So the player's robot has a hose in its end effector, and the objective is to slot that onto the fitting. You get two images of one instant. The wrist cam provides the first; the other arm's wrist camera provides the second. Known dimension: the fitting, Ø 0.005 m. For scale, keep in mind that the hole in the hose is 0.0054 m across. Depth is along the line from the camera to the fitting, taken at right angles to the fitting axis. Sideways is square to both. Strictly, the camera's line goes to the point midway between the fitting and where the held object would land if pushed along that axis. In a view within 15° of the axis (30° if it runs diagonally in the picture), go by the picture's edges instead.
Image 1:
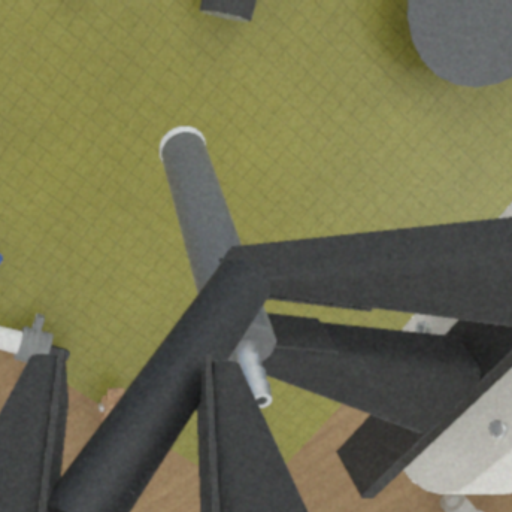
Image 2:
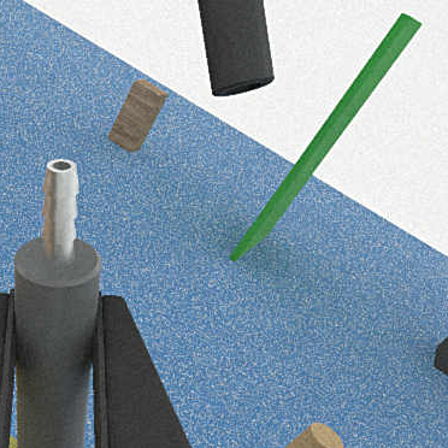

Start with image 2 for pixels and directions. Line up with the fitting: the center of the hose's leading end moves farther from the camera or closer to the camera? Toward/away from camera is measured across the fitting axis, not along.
Closer

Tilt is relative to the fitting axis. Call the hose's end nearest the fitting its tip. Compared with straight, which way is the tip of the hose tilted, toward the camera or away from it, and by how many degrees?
Toward the camera, 30°

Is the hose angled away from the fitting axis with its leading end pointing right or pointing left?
Right

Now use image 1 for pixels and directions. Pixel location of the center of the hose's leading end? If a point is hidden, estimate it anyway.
(242, 282)

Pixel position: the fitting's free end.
(261, 401)

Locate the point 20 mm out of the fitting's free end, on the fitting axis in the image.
(288, 487)

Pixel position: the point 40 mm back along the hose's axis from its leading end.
(116, 464)

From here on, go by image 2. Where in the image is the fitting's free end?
(61, 165)

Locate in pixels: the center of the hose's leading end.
(243, 88)

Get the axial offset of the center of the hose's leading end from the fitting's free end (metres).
0.0039 m

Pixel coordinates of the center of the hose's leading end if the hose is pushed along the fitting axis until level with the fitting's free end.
(237, 114)

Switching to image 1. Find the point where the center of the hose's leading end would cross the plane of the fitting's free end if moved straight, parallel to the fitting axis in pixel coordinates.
(237, 267)
